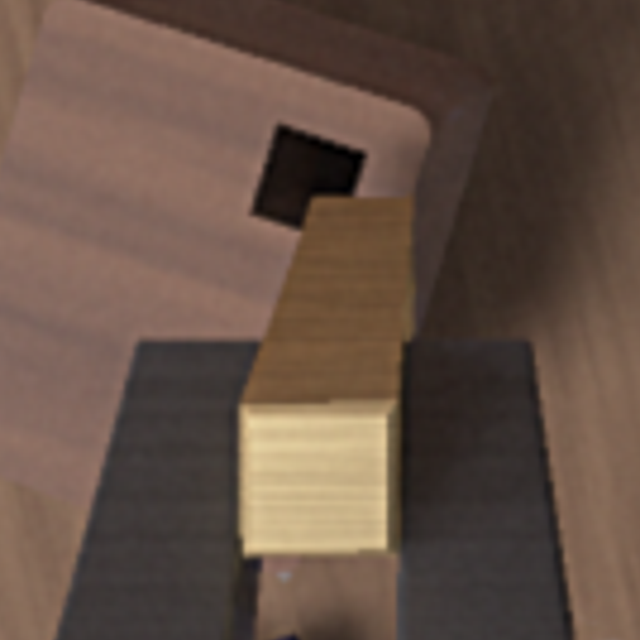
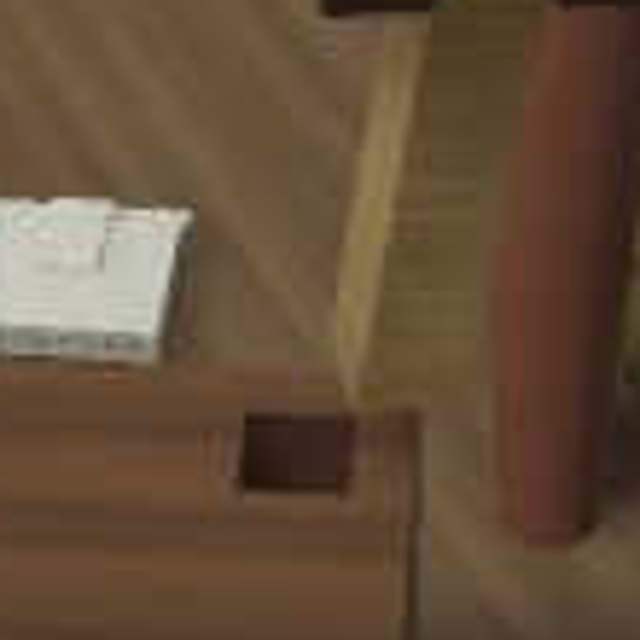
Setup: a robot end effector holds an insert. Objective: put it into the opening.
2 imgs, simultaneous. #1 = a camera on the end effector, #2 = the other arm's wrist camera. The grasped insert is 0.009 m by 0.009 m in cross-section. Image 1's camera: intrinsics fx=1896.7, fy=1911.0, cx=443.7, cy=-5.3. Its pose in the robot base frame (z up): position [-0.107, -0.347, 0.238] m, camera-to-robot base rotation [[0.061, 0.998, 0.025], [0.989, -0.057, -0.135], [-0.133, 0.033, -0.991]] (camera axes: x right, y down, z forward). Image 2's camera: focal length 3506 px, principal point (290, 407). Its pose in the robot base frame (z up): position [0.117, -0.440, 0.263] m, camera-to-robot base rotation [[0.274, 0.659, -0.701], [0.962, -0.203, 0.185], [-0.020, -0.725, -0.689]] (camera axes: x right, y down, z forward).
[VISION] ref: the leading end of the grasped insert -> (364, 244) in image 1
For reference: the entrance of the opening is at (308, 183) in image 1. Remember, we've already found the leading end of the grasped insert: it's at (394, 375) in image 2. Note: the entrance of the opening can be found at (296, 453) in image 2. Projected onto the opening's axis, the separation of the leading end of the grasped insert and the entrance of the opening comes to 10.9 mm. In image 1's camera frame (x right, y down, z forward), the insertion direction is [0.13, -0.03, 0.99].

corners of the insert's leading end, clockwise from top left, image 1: (320, 201), (407, 201), (408, 287), (321, 287)
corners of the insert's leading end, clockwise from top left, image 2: (336, 344), (429, 338), (452, 406), (358, 412)

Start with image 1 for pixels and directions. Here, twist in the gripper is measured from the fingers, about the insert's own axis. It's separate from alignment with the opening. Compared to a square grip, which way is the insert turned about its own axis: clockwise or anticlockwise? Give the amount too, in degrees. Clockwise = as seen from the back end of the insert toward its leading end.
0 deg

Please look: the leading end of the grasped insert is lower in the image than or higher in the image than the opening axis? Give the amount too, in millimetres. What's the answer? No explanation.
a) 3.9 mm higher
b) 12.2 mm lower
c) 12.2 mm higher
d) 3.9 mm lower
d

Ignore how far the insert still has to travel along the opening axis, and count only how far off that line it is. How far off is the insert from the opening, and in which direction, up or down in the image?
3.9 mm down
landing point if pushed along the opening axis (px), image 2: (394, 471)
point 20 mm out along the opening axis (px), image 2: (292, 274)
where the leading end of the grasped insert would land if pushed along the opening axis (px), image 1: (384, 225)
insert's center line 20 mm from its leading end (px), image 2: (431, 190)
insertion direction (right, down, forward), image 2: [0.02, 0.72, 0.69]
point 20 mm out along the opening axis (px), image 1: (261, 213)

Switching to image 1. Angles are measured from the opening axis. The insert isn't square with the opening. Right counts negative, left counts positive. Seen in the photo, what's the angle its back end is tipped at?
-8°

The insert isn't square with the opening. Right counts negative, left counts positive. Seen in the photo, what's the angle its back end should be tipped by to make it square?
8°

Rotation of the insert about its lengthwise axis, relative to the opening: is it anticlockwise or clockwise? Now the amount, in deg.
17 deg anticlockwise
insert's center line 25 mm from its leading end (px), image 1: (351, 314)

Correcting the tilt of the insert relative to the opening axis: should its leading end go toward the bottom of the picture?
yes

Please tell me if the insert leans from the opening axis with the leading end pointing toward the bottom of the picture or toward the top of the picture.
up

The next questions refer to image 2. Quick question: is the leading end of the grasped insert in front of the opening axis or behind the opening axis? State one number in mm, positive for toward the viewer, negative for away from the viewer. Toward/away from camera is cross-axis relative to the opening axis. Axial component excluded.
2.2
